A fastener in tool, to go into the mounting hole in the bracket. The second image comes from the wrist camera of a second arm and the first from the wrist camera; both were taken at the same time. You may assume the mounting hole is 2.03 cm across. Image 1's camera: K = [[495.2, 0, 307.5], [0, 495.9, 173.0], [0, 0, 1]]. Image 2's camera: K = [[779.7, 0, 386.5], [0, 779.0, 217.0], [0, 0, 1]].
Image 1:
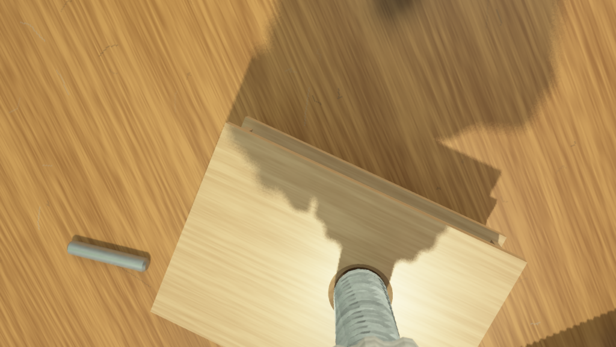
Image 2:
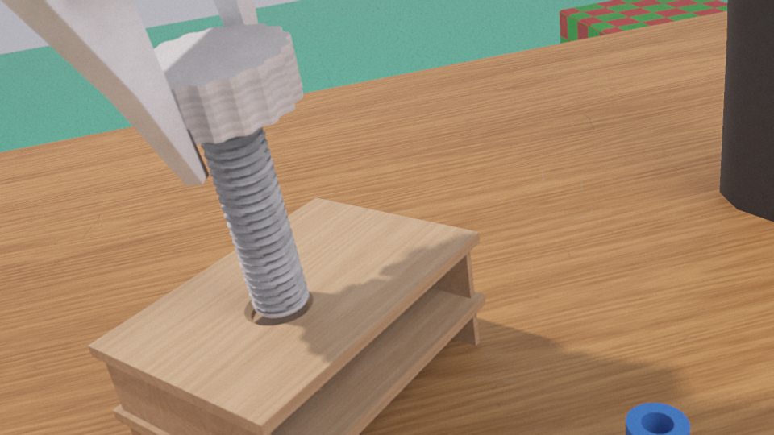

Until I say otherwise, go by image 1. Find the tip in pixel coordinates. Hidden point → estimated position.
(360, 293)
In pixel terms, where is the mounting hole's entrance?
(360, 294)
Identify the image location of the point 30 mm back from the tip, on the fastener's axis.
(366, 334)
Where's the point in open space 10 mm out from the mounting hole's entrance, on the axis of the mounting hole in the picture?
(359, 306)
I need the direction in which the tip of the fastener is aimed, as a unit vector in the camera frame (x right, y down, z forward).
[0.03, -0.19, 0.98]
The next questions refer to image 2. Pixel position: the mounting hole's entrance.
(278, 305)
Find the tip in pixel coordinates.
(281, 300)
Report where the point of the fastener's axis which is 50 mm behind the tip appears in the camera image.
(244, 176)
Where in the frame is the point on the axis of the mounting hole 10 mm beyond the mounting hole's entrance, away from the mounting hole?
(273, 280)
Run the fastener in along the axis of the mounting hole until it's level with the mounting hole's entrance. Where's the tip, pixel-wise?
(282, 305)
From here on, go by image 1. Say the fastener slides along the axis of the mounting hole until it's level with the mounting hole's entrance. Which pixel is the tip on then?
(360, 290)
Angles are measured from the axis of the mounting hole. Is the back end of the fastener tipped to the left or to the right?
right
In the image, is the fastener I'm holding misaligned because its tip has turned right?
No
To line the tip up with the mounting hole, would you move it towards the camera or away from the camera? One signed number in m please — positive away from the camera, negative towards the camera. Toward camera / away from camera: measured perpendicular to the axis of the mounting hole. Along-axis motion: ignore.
0.001
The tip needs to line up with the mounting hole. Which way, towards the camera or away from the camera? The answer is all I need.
away
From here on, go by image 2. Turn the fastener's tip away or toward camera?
toward
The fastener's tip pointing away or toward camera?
away
